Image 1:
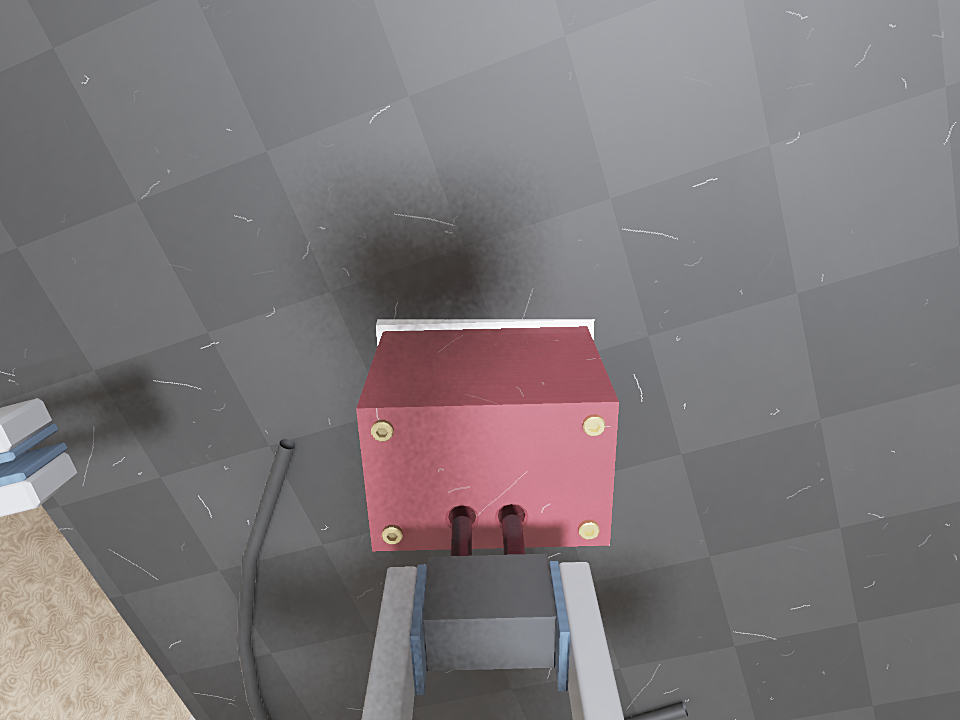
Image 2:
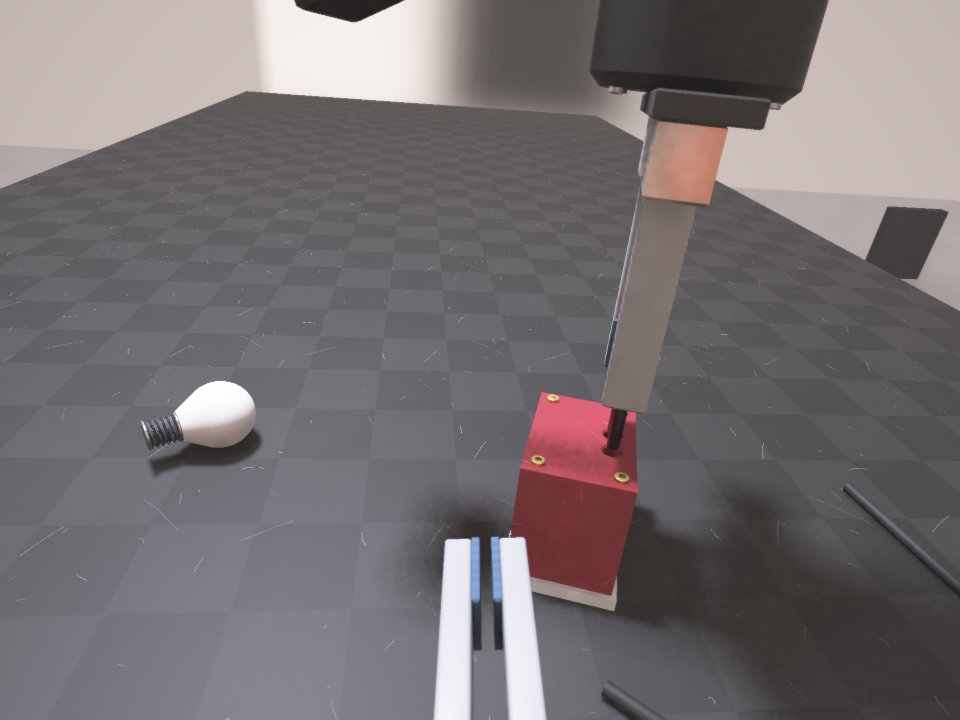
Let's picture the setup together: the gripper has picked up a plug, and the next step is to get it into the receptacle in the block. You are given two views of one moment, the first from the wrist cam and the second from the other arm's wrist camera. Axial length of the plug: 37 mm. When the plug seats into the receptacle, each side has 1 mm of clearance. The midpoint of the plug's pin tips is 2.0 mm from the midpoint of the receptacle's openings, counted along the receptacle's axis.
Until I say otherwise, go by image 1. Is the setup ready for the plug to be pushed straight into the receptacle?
Yes. It's lined up and straight, so guide it straight in.
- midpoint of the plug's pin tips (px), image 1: [486, 523]
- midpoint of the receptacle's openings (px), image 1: [486, 518]
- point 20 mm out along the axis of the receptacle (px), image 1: [488, 575]
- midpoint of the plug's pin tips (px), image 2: [613, 438]
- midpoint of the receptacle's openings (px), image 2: [611, 442]
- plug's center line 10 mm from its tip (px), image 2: [618, 415]
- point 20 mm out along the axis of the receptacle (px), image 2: [622, 396]
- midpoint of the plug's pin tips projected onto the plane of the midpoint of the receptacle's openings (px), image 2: [612, 442]
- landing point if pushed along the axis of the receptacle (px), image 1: [486, 518]
